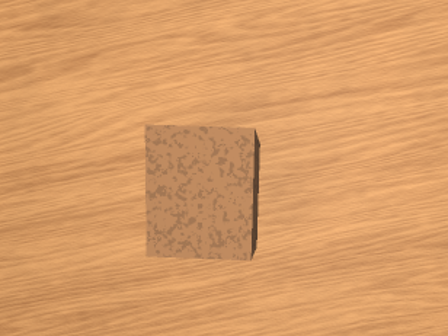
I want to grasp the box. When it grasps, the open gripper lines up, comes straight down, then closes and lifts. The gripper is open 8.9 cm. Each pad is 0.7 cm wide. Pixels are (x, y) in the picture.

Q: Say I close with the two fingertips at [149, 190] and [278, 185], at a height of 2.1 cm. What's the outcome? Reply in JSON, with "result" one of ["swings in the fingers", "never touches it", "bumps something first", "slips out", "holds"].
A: {"result": "holds"}
